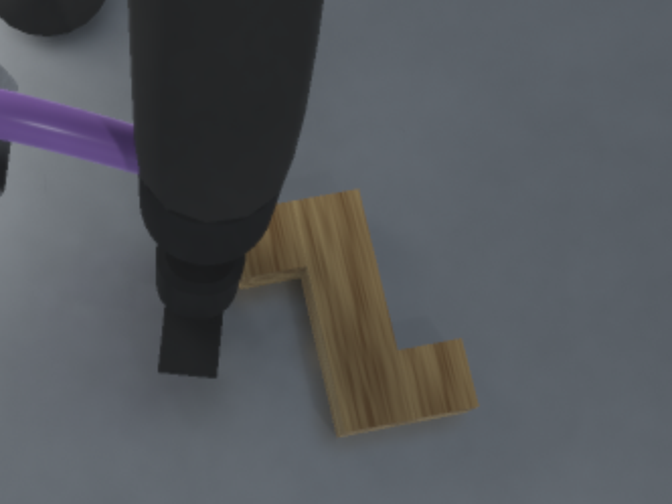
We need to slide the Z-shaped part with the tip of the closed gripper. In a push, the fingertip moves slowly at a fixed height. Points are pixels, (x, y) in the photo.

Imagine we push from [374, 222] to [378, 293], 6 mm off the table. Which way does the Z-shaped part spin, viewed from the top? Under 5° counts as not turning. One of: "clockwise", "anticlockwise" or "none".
none
